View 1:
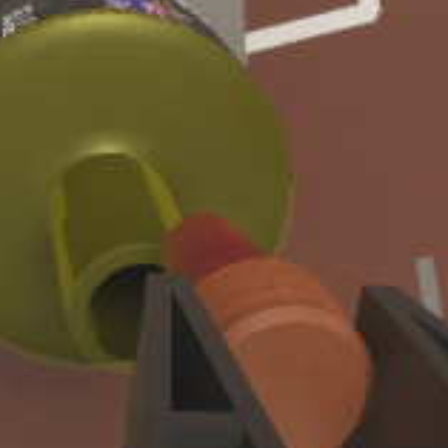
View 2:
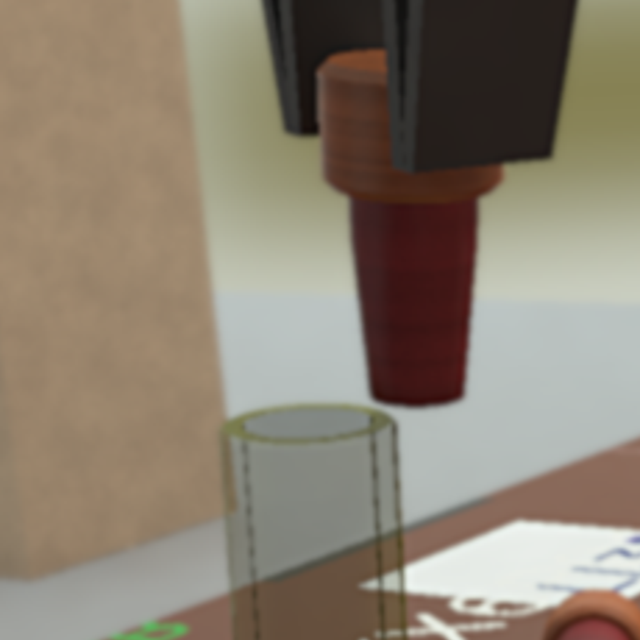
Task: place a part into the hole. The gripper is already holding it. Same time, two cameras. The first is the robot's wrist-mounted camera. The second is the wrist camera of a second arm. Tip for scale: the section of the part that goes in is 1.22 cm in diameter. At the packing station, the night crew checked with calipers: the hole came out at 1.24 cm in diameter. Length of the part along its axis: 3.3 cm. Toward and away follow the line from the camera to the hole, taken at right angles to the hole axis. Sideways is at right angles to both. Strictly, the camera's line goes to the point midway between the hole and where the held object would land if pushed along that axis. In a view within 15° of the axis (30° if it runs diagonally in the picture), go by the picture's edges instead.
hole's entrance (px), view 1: [140, 313]
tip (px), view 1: [203, 252]
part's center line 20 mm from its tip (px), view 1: [249, 334]
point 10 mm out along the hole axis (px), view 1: [152, 354]
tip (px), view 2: [417, 395]
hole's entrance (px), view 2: [308, 422]
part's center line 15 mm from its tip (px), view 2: [414, 245]
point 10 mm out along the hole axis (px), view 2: [302, 322]
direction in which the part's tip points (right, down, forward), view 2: [-0.05, 0.95, 0.30]
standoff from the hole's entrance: 2.4 mm
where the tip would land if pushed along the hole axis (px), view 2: [418, 418]
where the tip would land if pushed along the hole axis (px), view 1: [199, 244]

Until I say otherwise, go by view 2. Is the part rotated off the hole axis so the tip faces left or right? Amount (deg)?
1 degree left

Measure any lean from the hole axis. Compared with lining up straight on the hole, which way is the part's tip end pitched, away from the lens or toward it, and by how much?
Away from the lens, 3°

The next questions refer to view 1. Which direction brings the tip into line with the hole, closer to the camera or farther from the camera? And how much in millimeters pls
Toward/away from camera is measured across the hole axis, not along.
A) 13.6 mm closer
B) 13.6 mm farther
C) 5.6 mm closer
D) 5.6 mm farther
D

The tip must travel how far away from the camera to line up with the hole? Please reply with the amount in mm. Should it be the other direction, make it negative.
5.6
